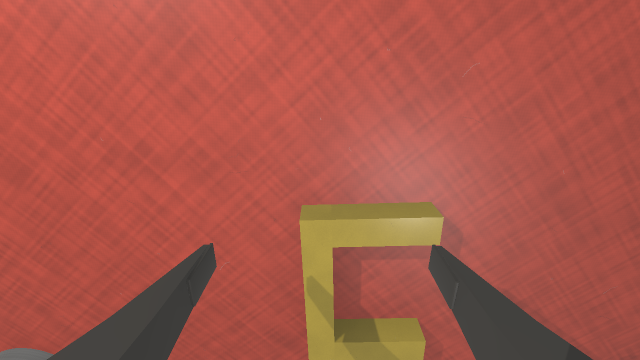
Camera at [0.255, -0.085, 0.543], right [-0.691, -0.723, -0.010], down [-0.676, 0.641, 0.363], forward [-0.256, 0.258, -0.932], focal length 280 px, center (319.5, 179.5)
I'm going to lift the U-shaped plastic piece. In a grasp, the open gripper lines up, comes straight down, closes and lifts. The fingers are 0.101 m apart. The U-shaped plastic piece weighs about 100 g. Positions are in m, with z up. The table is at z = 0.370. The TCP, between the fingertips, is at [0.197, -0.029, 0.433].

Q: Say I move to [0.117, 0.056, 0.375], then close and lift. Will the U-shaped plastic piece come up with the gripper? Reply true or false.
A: false
